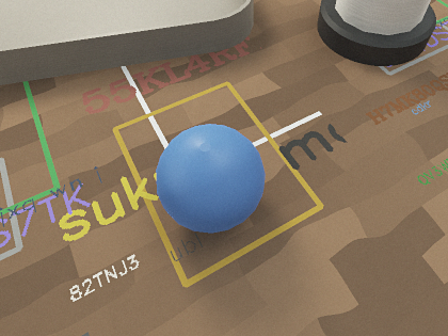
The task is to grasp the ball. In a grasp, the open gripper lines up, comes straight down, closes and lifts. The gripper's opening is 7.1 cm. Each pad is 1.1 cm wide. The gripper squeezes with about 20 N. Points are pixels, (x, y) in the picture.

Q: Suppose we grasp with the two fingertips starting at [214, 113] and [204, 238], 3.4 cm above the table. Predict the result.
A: It's held firmly, and lifts cleanly.
